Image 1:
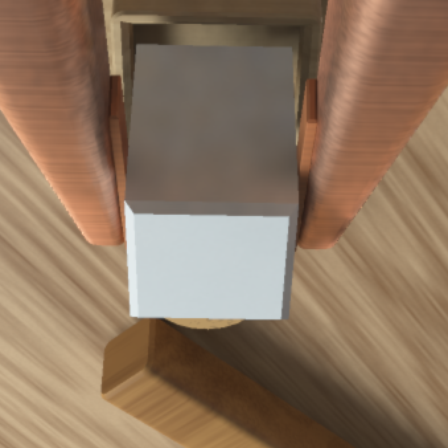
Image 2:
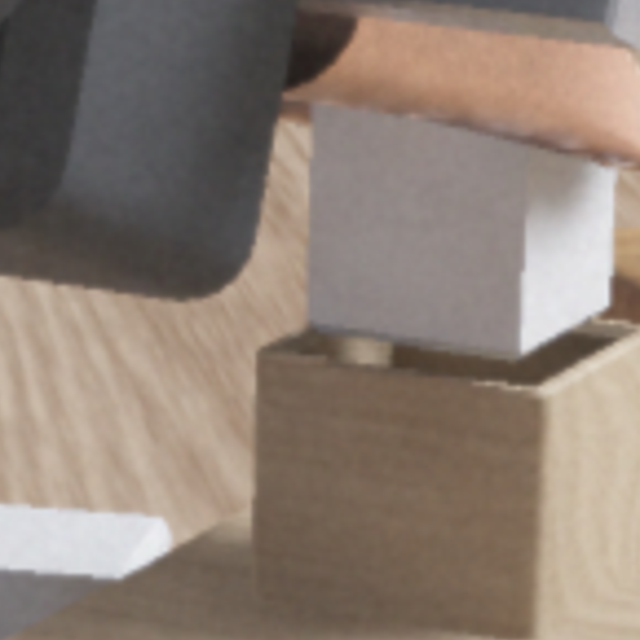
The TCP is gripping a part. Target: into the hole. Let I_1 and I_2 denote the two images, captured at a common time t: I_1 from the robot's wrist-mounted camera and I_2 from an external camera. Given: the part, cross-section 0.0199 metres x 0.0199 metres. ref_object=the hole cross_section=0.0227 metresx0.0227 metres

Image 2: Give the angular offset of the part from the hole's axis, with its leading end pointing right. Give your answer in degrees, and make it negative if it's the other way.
0
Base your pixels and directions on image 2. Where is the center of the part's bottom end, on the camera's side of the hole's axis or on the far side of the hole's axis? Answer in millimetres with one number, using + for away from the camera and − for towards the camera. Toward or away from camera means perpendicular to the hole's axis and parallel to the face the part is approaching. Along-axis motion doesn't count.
-0.7
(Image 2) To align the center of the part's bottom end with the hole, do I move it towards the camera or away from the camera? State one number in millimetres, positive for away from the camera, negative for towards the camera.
0.7
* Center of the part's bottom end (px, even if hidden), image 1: (213, 101)
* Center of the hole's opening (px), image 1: (215, 98)
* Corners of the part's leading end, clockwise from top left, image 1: (145, 46), (283, 48), (276, 153), (148, 150)
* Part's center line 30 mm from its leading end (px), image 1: (210, 264)
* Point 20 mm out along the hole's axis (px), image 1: (213, 202)
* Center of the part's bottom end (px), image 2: (459, 325)
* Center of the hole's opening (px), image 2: (458, 338)
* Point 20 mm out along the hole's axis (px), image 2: (467, 112)
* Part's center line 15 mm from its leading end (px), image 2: (465, 155)
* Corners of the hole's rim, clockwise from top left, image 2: (284, 348), (393, 295), (628, 328), (528, 384)
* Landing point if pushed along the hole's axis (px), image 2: (458, 340)
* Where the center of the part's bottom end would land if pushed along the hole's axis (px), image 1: (213, 95)
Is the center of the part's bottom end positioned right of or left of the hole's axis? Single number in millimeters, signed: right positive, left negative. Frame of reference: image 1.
-0.2
